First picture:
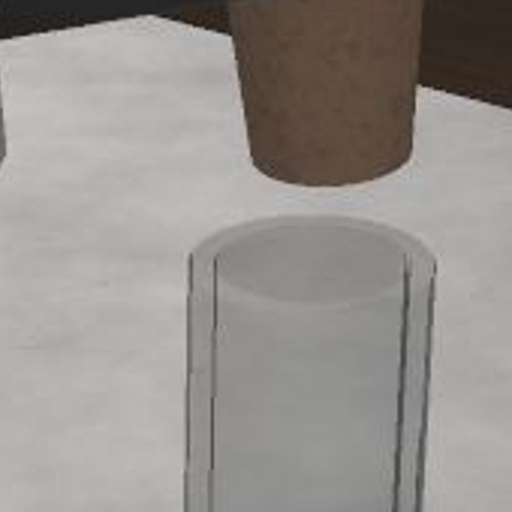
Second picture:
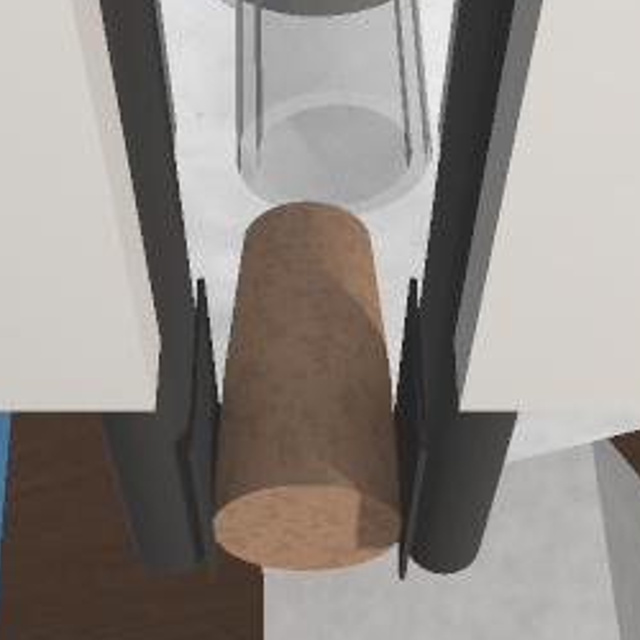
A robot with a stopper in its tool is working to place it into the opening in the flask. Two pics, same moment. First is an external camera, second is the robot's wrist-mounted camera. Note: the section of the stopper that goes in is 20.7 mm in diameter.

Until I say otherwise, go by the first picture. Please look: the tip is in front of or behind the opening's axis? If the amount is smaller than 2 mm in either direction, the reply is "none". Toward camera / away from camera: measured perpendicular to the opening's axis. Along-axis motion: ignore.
in front

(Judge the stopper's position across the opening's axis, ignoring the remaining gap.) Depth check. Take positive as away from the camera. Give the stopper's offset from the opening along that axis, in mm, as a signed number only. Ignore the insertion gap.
-3.9

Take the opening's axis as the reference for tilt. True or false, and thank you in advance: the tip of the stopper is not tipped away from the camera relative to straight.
False

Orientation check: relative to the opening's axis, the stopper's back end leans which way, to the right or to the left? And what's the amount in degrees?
left, 4.1°

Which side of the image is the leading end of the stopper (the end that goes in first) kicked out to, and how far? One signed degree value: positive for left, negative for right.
-4.1°
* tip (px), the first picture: [332, 152]
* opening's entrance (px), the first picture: [313, 261]
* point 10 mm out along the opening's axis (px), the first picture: [316, 177]
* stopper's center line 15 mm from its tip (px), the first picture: [326, 20]
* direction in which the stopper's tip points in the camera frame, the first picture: [-0.02, 0.94, 0.35]
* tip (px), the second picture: [307, 245]
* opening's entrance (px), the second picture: [334, 158]
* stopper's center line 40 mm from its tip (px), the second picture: [307, 512]
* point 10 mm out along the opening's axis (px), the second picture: [337, 217]
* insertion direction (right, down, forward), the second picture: [-0.03, -0.91, 0.42]
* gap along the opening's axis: 14.4 mm
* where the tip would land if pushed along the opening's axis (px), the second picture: [304, 158]
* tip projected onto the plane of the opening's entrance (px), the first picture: [327, 276]
